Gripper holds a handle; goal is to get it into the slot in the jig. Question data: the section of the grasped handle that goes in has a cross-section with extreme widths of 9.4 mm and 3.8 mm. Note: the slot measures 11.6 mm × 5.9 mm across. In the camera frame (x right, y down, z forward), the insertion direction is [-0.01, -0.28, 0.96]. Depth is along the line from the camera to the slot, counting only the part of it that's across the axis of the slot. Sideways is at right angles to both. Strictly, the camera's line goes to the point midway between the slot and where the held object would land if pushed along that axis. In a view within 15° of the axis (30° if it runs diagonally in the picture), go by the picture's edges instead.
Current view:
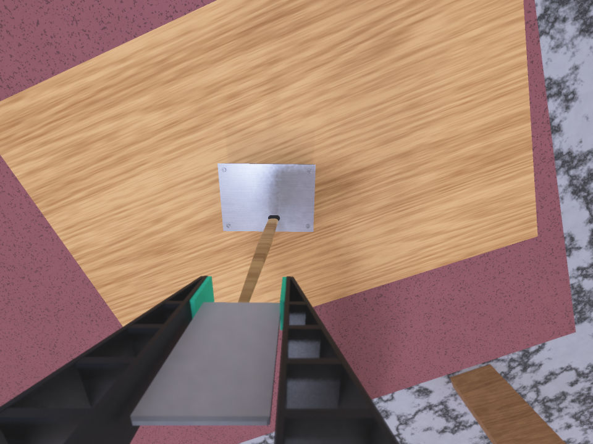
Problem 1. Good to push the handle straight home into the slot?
Yes. It's lined up and straight, so slide it straight in.
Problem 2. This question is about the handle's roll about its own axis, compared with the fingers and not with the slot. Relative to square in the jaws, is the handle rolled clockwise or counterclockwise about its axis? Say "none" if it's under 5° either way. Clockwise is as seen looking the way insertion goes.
none
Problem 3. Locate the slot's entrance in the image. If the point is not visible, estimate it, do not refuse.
(274, 218)
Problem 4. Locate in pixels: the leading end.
(273, 219)
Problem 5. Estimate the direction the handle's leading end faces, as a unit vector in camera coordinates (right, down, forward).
[-0.01, -0.28, 0.96]
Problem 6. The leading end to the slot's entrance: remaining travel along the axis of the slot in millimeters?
Can't tell exactly from this far: about 0 to 20 mm. A closer look would help.
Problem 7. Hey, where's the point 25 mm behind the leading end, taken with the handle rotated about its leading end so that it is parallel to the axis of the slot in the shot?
(270, 227)
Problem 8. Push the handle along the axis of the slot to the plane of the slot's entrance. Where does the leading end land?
(274, 218)
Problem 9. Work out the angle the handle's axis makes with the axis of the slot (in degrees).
0
